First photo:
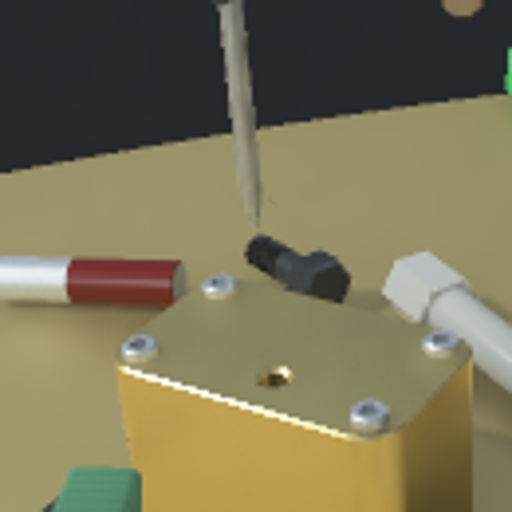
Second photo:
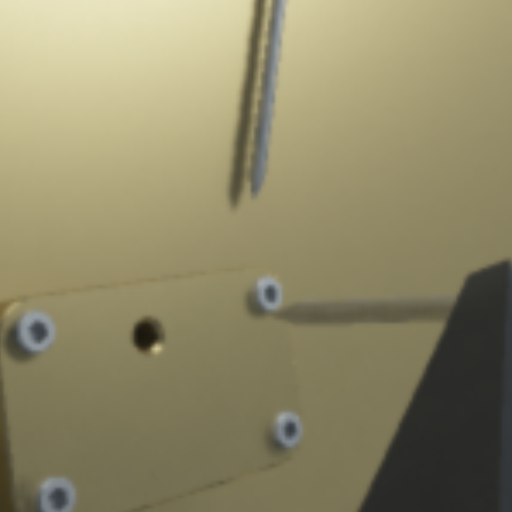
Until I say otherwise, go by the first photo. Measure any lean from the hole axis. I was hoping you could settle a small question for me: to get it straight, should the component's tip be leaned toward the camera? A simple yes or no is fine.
No
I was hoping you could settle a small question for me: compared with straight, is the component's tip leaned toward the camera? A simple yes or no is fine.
Yes
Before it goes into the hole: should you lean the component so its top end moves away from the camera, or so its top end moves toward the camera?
toward
